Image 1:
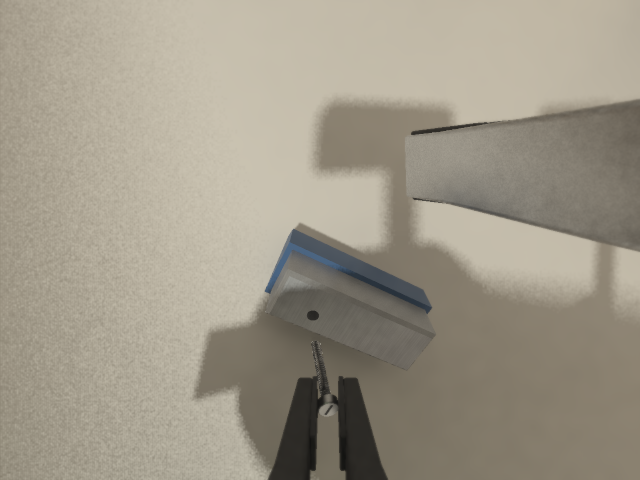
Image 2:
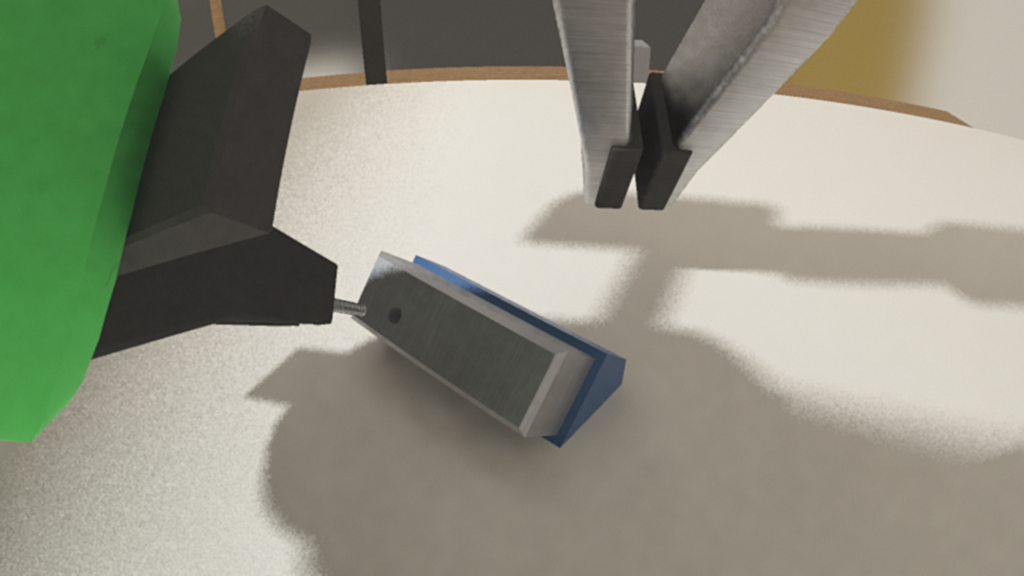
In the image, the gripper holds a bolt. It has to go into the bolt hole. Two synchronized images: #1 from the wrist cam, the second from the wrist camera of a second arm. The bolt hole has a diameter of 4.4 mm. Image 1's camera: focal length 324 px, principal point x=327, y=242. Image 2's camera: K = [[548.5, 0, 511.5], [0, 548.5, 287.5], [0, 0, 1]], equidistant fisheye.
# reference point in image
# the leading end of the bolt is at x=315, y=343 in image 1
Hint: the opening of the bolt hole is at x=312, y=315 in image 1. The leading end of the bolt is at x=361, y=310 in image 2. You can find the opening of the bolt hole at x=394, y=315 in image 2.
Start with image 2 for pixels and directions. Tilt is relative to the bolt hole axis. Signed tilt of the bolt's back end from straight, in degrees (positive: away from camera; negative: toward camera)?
-11°

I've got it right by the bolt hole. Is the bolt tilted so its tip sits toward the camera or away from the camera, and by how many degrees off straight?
Tip away from the camera, 11°

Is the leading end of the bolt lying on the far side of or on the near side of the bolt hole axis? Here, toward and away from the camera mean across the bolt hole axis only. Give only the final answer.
Near side

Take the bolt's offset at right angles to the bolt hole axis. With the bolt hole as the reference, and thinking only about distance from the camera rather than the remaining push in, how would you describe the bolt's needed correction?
Further from the camera

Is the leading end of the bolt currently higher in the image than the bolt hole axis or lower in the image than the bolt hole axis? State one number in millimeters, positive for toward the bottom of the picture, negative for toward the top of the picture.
+0.9
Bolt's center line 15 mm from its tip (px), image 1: x=323, y=382
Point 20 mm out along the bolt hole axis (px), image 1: x=310, y=355
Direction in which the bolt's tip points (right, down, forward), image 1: [-0.18, -0.46, 0.87]
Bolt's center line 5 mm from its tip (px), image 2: x=348, y=307
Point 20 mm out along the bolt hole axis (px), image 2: x=336, y=299
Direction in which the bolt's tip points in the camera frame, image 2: [0.33, 0.15, 0.93]
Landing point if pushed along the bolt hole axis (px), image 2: x=398, y=319
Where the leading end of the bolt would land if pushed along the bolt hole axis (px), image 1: x=316, y=318

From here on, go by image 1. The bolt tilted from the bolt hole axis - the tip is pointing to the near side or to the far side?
Near side

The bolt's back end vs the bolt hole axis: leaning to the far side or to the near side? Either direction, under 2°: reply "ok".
Far side

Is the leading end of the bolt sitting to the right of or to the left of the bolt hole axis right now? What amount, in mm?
1.5 mm right

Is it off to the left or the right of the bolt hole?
right

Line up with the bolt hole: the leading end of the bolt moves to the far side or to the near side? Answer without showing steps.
Near side

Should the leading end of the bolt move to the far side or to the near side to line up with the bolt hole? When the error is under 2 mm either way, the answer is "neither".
neither
